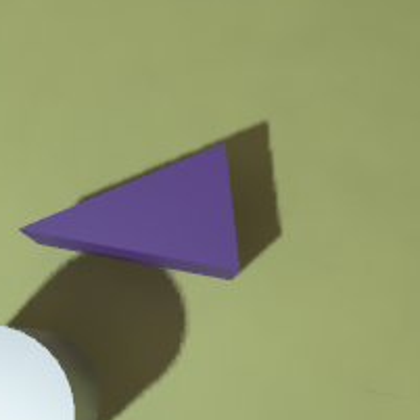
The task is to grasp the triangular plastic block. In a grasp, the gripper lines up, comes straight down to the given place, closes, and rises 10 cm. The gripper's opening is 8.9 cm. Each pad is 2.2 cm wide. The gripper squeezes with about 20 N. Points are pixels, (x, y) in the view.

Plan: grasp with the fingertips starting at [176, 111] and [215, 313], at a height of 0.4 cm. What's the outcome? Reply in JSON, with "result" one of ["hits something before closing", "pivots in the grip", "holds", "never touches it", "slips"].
{"result": "holds"}
